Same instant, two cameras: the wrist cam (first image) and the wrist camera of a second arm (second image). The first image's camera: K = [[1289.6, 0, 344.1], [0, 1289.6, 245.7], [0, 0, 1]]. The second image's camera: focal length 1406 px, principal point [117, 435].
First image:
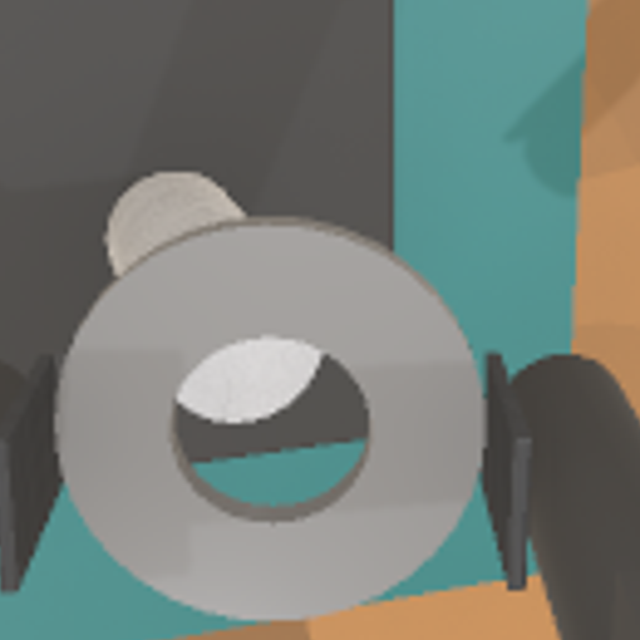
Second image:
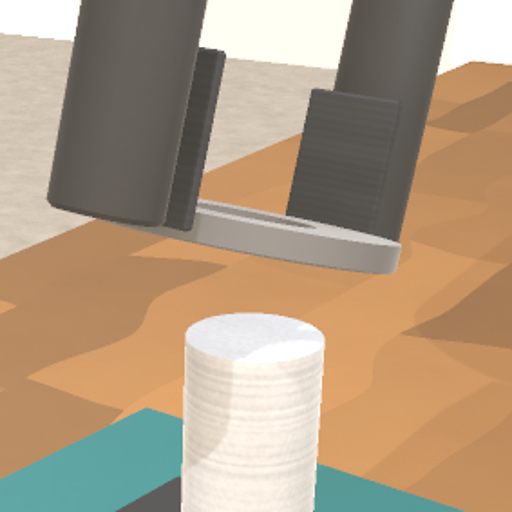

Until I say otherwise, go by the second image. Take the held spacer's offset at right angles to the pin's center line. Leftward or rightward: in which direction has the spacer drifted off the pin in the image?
Leftward
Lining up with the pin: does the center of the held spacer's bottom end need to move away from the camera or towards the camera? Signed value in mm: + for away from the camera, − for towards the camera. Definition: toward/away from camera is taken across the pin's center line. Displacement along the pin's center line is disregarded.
-1.9
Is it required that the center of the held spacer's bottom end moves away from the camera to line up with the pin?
No
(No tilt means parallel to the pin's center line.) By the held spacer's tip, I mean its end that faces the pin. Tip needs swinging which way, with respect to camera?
Away from the camera.
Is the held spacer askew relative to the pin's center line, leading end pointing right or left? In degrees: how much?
Left, 9 degrees
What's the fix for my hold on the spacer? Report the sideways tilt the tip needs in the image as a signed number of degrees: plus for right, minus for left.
9°
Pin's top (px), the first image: [242, 343]
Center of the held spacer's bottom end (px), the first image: [272, 417]
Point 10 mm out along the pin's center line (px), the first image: [261, 373]
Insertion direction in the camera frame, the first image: [-0.29, -0.28, 0.92]
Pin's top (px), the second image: [254, 336]
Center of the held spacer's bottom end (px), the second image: [237, 240]
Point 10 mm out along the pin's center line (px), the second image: [257, 272]
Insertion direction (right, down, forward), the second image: [0.00, 0.91, 0.42]
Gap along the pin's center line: 14.1 mm
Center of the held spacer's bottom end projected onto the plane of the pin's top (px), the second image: [233, 331]
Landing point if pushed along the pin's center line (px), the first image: [244, 371]
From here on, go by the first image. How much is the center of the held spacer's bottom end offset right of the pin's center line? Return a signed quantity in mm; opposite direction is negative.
0.2
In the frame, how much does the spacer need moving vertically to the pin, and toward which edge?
3.7 mm, toward the top edge
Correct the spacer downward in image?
No
